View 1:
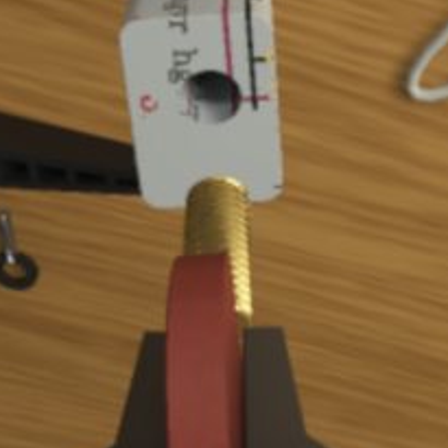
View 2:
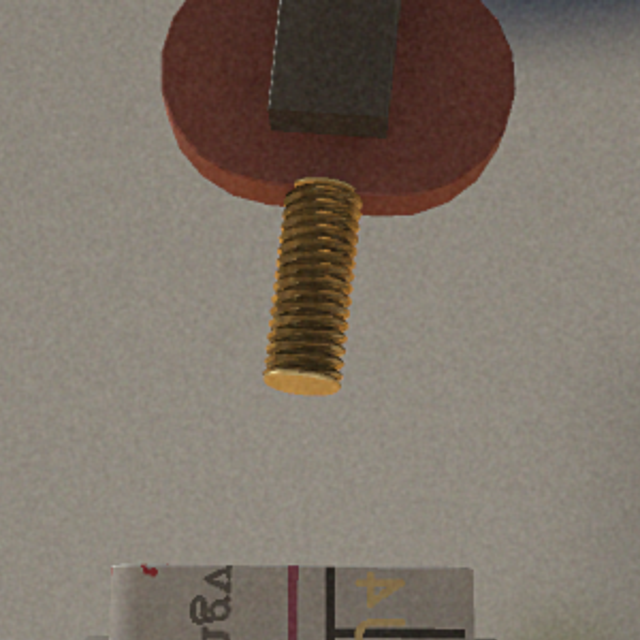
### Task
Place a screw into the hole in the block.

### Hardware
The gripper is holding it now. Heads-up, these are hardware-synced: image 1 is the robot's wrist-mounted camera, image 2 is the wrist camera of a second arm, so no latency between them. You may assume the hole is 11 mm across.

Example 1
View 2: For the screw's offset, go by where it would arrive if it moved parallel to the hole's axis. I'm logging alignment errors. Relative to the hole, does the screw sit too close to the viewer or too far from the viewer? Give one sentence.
It sits too far from the viewer.
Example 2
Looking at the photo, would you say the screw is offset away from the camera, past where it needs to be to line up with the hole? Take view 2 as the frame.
Yes
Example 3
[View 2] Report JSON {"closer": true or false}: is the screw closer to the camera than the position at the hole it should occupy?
{"closer": false}
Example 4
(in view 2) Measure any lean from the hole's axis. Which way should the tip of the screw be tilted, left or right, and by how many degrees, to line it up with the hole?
Right, 6 degrees
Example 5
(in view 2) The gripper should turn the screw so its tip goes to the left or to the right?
So the tip goes to the right.
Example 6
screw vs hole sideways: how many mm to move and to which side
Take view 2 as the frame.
5 mm, left
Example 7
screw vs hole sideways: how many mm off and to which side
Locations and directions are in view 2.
5 mm, right
